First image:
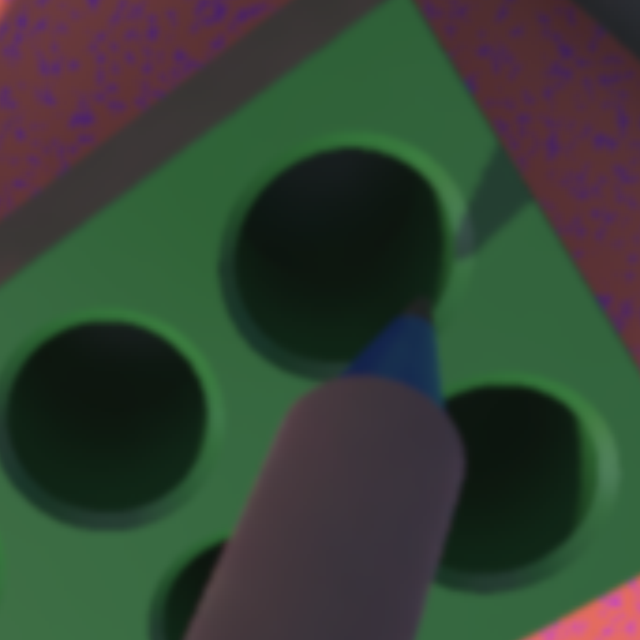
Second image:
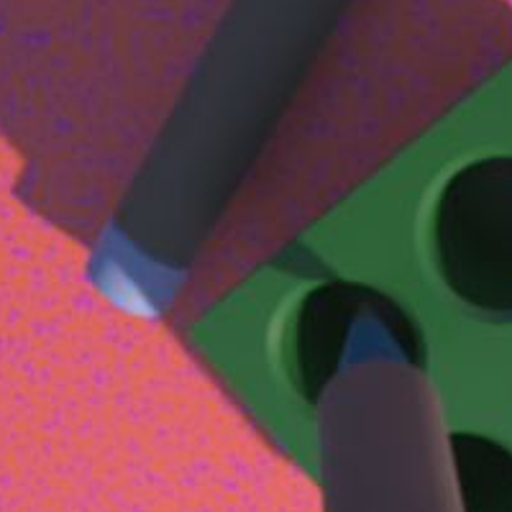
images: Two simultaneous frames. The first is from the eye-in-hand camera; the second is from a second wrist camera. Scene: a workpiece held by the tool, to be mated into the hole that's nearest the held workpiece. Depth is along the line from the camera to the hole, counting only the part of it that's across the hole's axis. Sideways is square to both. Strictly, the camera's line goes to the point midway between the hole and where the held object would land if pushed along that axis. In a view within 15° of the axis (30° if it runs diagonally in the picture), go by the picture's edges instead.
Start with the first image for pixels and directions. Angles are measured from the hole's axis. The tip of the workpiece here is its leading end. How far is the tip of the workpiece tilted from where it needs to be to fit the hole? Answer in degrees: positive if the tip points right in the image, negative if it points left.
+18°
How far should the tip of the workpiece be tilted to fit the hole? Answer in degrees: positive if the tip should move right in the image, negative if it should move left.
-18°
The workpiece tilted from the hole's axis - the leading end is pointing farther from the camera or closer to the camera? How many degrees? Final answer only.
closer, 6 deg
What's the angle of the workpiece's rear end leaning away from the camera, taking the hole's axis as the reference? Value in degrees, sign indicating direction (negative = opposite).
6
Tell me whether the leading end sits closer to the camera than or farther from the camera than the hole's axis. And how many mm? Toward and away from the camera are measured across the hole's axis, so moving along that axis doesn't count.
farther, 6.9 mm
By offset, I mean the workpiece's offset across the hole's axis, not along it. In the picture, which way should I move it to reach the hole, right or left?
left
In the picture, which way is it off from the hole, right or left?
right
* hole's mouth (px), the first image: (344,262)
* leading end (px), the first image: (423,304)
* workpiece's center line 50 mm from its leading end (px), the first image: (325,575)
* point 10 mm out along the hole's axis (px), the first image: (350,287)
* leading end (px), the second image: (364,307)
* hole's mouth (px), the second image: (346,354)
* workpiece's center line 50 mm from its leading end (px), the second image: (389,495)
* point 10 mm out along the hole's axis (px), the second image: (335,372)
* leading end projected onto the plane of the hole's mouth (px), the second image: (366,303)
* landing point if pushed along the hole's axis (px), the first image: (421,298)
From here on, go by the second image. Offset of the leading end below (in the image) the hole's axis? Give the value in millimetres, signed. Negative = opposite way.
-8.7
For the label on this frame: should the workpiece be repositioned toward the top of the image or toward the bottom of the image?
Bottom
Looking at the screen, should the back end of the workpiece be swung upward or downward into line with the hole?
upward
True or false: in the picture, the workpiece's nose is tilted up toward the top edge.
True
